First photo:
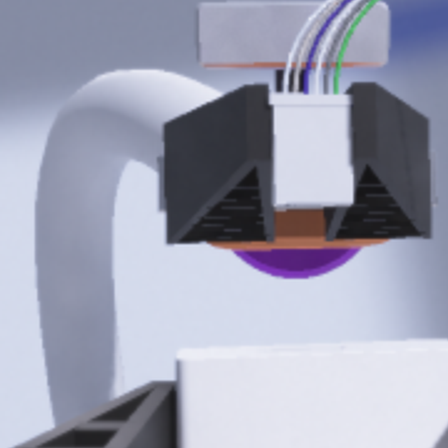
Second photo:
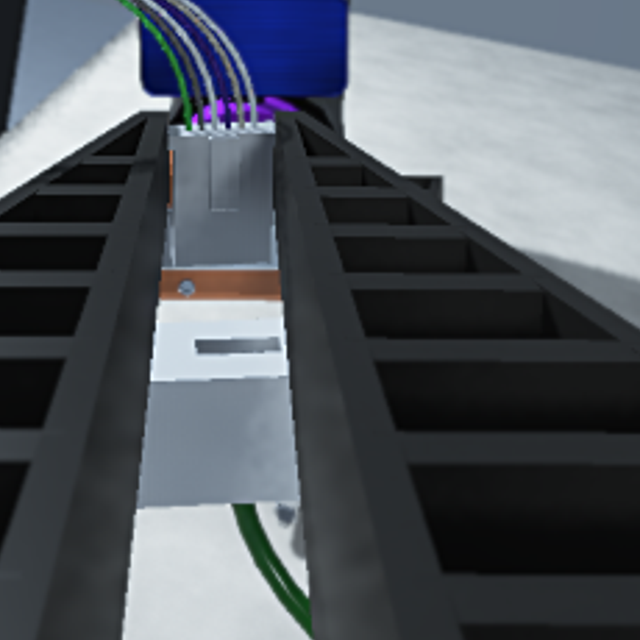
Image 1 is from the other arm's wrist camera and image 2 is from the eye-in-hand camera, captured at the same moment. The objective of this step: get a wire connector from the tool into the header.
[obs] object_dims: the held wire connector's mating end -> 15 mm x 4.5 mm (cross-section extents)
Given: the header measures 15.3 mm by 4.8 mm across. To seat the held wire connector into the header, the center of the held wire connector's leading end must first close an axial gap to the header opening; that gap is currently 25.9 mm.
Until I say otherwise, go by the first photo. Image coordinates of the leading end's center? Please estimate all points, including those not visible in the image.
x=313, y=205

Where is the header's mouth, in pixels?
x=302, y=349

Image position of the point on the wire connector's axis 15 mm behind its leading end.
x=311, y=128

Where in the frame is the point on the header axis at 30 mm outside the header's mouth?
x=297, y=174

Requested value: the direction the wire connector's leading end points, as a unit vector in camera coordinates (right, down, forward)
[0.03, 1.00, -0.02]

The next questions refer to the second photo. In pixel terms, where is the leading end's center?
x=220, y=259

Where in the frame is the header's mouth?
x=238, y=346

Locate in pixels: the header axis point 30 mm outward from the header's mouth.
x=240, y=186

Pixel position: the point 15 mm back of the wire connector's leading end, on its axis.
x=221, y=167

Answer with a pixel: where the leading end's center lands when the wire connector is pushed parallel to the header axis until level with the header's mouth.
x=219, y=411

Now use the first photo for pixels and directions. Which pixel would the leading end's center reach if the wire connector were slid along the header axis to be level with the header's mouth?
x=316, y=339

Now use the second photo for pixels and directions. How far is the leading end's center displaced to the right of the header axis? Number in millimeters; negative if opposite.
-3.1

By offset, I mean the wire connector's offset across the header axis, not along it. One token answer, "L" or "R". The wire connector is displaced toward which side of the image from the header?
L

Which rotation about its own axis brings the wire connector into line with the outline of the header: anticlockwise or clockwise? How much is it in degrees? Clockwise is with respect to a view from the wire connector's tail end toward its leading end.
3.1° clockwise

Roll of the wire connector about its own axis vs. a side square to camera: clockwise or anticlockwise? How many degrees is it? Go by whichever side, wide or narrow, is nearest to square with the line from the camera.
7.7° anticlockwise

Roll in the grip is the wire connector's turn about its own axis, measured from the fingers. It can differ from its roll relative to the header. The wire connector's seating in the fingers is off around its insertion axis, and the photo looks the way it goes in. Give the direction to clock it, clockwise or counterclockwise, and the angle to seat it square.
clockwise, 7.7°

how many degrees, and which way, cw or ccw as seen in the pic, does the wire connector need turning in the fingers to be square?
7.7° cw

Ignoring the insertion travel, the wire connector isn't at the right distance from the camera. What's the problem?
It's too close to the camera.

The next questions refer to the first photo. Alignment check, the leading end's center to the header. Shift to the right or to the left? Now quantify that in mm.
2.7 mm left
